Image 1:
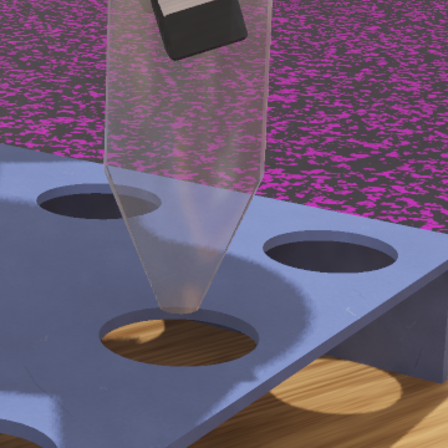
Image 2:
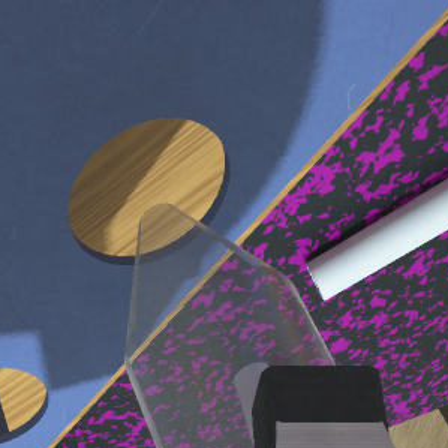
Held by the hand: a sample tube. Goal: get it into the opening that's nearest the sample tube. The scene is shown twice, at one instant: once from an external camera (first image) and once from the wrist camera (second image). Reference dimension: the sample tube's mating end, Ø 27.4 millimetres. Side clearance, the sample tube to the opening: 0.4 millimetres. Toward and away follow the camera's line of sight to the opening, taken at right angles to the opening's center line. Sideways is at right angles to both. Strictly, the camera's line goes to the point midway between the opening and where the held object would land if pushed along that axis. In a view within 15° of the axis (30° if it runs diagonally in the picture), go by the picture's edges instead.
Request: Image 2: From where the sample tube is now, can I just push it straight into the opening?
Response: Yes. It's lined up and straight, so guide it straight in.
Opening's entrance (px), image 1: [179, 335]
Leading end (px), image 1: [179, 306]
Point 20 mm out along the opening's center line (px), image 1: [183, 226]
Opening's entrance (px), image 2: [149, 199]
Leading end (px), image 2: [158, 221]
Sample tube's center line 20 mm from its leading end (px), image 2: [200, 313]
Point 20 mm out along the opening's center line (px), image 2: [190, 288]
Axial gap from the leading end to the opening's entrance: 5.2 mm
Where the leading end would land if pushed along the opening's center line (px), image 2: [148, 198]
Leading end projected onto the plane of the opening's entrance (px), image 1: [178, 335]
